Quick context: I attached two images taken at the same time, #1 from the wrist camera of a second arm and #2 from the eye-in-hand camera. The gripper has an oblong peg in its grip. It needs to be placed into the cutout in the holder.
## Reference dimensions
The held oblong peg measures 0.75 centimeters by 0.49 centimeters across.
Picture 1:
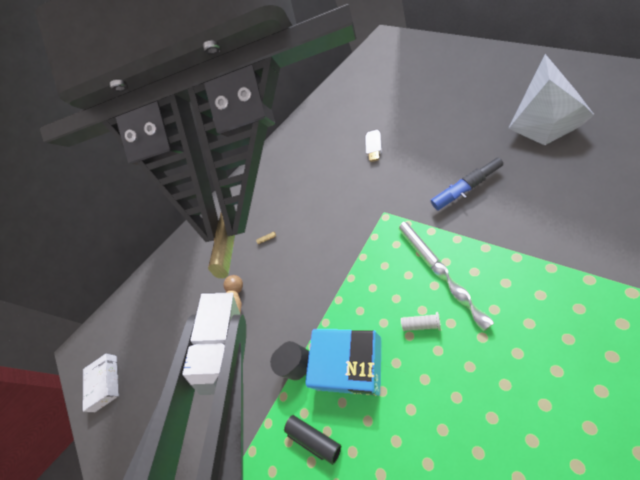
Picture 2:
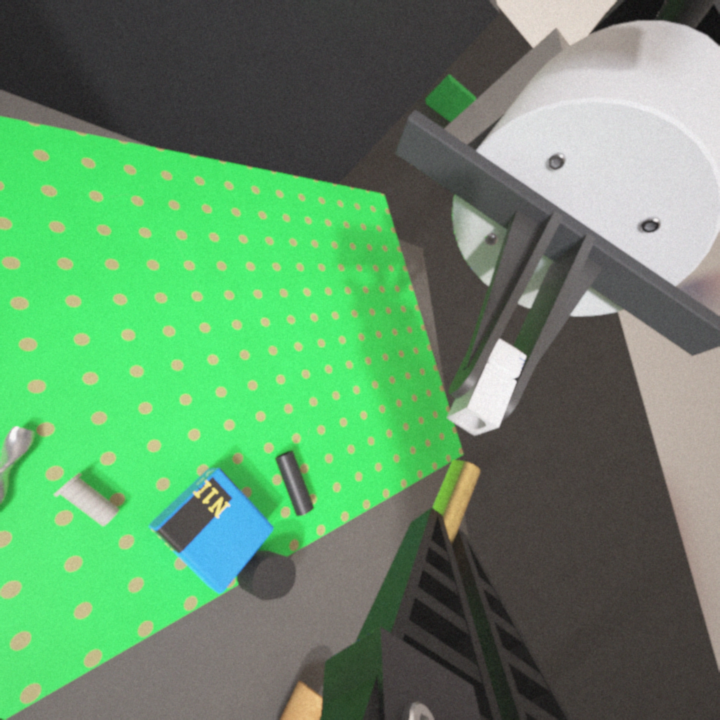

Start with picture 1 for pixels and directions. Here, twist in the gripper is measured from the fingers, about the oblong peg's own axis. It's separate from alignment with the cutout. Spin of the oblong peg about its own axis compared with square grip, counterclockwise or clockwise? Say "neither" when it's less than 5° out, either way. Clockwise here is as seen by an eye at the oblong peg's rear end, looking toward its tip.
neither

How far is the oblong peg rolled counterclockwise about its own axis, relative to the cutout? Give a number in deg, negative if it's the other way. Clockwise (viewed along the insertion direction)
-18.8
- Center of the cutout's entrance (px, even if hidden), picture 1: (221, 304)
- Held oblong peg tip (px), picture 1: (218, 271)
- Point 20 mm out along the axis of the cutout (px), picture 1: (231, 252)
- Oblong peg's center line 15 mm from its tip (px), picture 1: (225, 237)
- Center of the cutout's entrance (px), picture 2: (471, 422)
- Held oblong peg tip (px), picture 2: (466, 466)
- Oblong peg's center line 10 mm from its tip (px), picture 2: (449, 506)
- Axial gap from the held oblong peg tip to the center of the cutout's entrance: 11 mm
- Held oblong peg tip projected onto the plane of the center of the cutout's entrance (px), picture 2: (482, 426)
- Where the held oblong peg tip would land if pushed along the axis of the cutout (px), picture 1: (212, 302)
